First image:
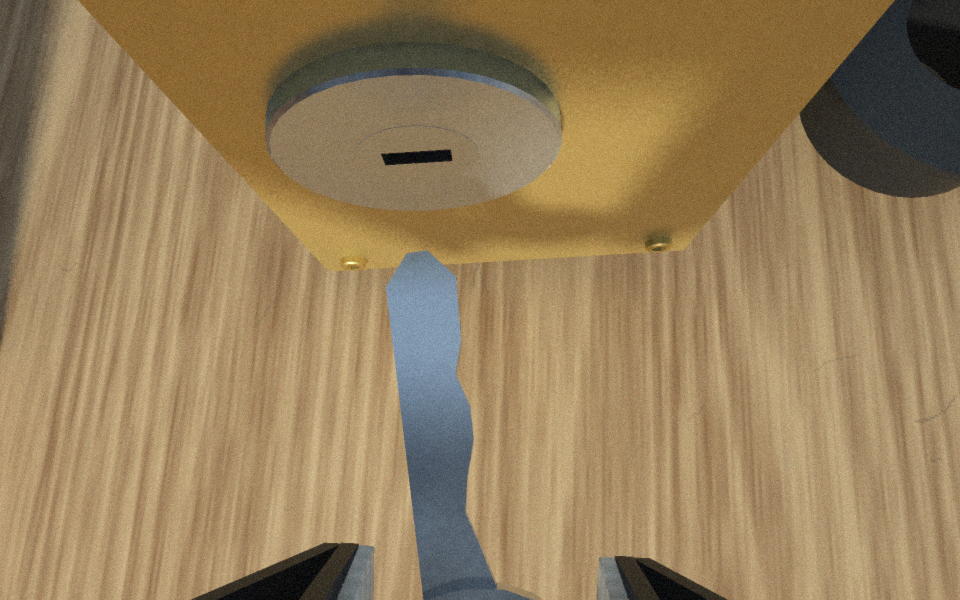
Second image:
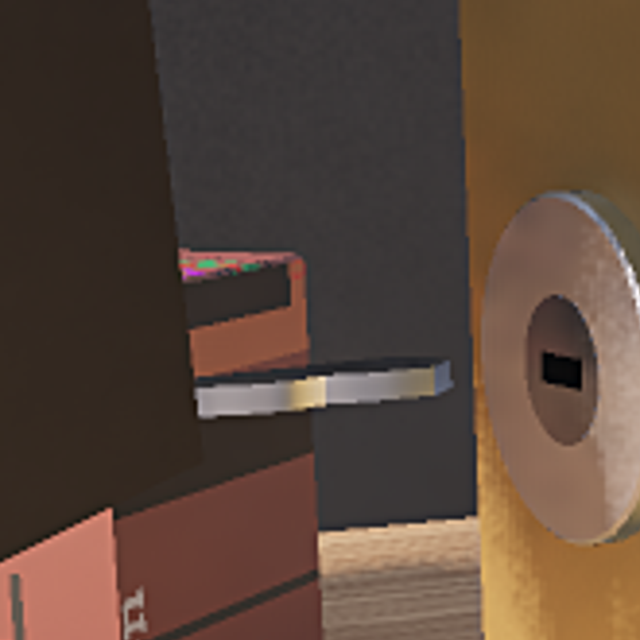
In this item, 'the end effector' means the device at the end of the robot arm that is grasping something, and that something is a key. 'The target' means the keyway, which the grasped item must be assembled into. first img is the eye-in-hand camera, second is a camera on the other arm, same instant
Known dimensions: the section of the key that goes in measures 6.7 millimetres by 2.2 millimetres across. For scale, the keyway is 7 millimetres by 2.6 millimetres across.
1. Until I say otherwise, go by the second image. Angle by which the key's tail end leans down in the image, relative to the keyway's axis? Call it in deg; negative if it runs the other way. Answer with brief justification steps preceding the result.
Tip at (443, 372)
20 mm back along its center line: (221, 396)
If it were straight, that would be at (210, 392)
The difference has a component of 4.9 px down in the image
At about 13.06 px/mm, that's 4.9 / 13.06 = 0.4 mm
Its tail end leans asin(0.4 / 20) = 1° that way, so its tip points up in the image
=> 1
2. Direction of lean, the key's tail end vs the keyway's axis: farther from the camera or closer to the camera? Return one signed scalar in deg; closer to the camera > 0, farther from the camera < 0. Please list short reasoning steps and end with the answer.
Tip at (443, 372)
20 mm back along its center line: (221, 396)
If it were straight, that would be at (210, 392)
The difference has a component of 9.7 px closer to the camera
At about 5.0 px/mm, that's 9.7 / 5.0 = 1.9 mm
Its tail end leans asin(1.9 / 20) = 5° that way, so its tip points farther from the camera
=> 5
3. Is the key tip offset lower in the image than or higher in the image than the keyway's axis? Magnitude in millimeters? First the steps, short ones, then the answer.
Tip at (443, 372), keyway at (561, 370)
Gap along the axis ≈ 10.8 mm
Pushed straight in, it lands at (560, 362)
Its miss has a component of 8.8 px up in the image
Scale that way ≈ 12.05 px/mm
Offset = 8.8 / 12.05 = 0.7 mm
=> Higher, 0.7 mm
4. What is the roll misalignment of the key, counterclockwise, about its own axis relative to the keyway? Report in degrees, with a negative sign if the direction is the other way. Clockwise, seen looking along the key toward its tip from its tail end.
-1
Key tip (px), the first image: (418, 255)
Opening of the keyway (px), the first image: (417, 157)
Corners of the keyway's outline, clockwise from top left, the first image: (380, 153), (450, 148), (452, 160), (385, 164)
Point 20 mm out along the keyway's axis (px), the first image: (423, 350)
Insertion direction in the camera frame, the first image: [-0.05, -0.97, 0.24]
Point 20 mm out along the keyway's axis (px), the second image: (340, 390)
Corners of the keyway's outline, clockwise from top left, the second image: (540, 350), (582, 359), (582, 391), (541, 381)
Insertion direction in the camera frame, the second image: [0.80, -0.15, 0.58]
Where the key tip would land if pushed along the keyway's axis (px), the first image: (415, 153)
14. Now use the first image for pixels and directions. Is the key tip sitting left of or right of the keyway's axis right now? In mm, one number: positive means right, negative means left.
-0.2
